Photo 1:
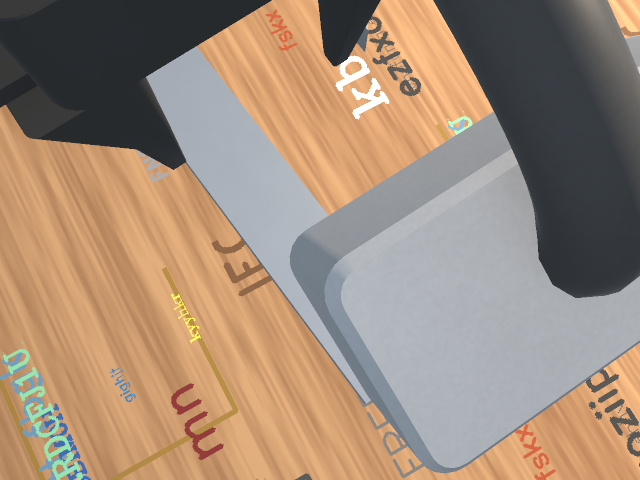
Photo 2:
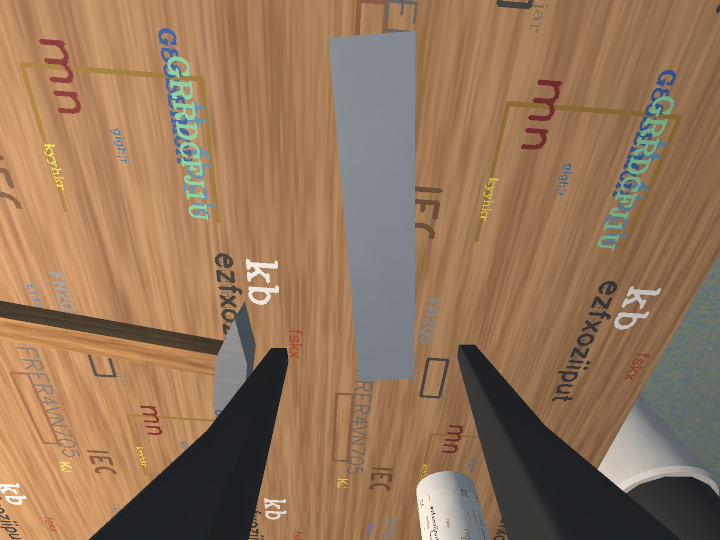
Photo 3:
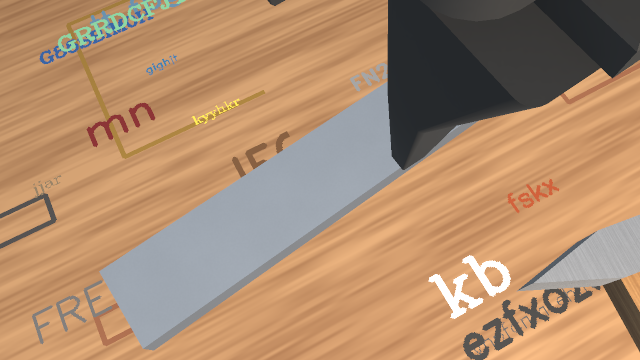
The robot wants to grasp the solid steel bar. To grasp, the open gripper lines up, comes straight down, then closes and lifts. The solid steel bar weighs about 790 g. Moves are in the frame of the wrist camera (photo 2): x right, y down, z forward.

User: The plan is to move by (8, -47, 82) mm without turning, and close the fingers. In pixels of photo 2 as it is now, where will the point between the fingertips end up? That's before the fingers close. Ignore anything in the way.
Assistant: (380, 238)

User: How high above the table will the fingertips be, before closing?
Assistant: 4 mm

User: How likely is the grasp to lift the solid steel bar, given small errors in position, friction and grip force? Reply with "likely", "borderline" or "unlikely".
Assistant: likely

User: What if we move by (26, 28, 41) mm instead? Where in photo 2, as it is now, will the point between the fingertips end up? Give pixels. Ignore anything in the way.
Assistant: (425, 392)

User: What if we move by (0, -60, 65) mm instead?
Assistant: (368, 211)

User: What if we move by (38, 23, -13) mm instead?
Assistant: (494, 435)

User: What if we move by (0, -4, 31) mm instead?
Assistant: (369, 327)

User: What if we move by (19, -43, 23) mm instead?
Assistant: (414, 237)

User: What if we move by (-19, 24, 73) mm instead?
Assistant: (333, 364)

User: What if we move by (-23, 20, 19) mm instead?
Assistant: (313, 392)
